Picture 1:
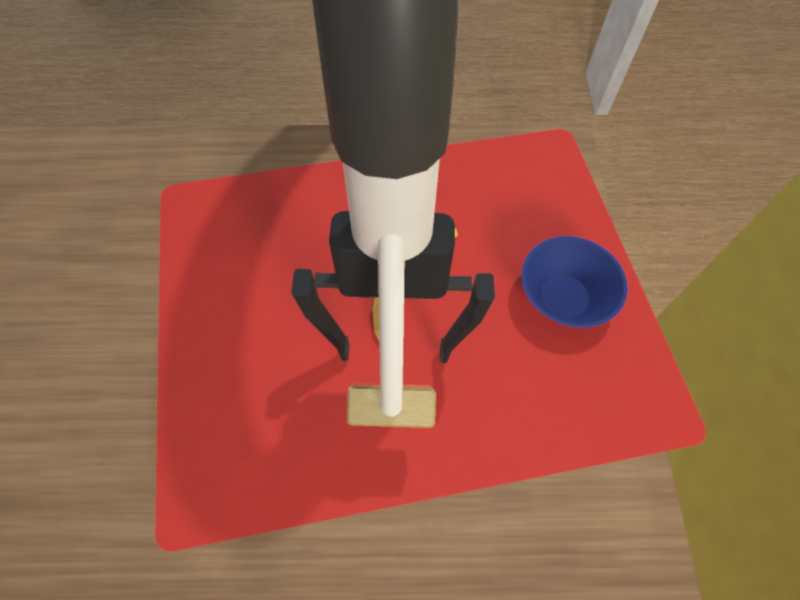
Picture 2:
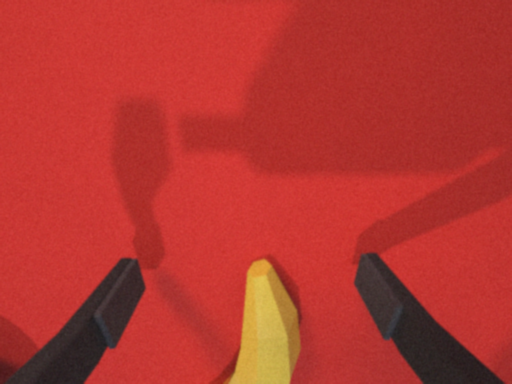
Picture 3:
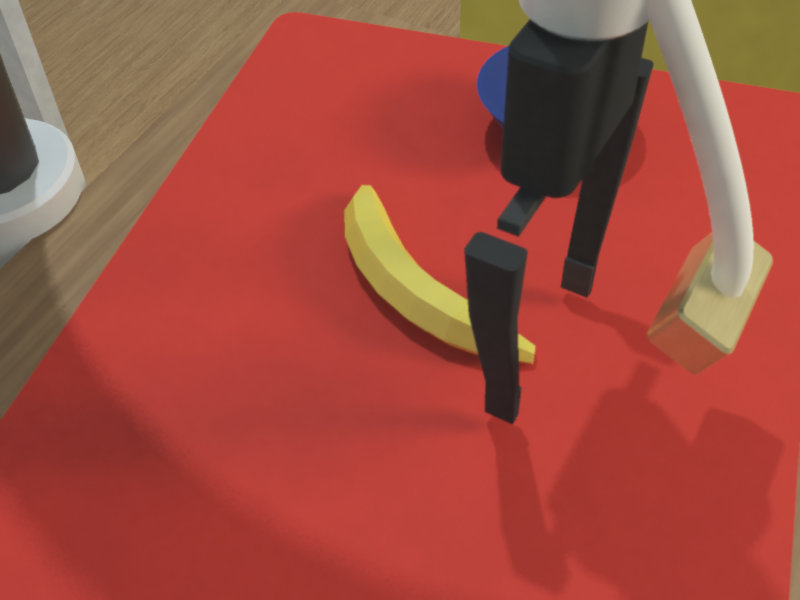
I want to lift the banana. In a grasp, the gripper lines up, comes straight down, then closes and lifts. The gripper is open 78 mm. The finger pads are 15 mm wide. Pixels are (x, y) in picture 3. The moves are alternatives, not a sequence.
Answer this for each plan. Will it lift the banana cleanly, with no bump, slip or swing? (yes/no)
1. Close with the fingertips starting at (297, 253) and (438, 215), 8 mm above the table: yes
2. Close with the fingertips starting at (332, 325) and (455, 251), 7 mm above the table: yes
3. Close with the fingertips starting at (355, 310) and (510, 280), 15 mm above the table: no
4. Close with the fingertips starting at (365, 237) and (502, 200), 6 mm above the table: no
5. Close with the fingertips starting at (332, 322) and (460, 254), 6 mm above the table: yes
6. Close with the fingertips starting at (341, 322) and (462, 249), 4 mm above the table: yes
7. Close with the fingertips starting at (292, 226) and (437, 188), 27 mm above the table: no
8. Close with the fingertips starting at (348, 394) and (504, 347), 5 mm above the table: no
